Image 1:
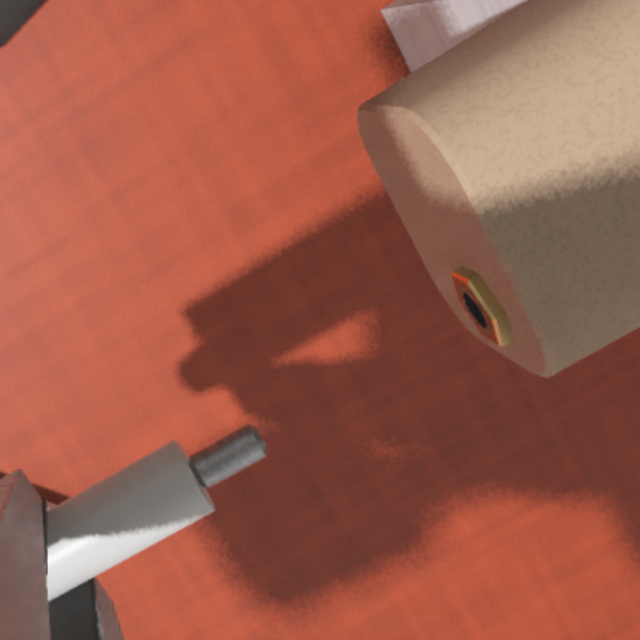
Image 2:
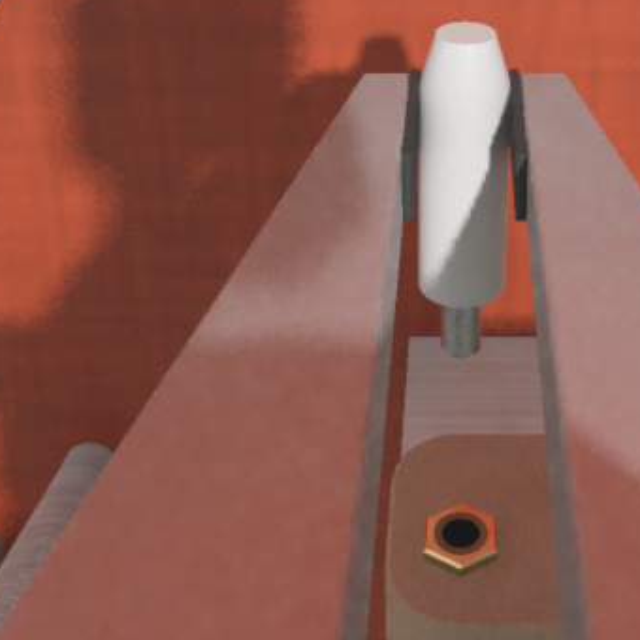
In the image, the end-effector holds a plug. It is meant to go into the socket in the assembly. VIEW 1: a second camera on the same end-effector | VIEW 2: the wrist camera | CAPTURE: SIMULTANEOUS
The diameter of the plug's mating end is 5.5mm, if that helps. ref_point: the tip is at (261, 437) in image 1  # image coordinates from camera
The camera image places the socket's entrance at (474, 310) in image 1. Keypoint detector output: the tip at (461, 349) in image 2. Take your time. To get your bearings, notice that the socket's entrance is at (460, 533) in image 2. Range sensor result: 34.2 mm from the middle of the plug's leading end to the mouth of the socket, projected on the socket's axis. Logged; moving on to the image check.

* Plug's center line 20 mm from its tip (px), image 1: (141, 504)
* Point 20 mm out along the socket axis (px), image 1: (346, 383)
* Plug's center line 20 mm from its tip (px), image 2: (462, 224)
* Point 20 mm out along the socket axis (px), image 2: (461, 424)
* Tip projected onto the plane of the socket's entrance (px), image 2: (460, 541)
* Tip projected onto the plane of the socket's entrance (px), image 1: (479, 313)
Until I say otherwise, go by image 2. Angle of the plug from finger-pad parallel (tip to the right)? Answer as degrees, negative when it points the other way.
-1
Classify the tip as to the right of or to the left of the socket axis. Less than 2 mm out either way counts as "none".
none
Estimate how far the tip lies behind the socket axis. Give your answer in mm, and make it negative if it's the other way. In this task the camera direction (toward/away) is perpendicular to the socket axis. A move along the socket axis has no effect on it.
-2
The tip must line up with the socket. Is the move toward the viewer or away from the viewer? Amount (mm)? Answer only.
2 mm away
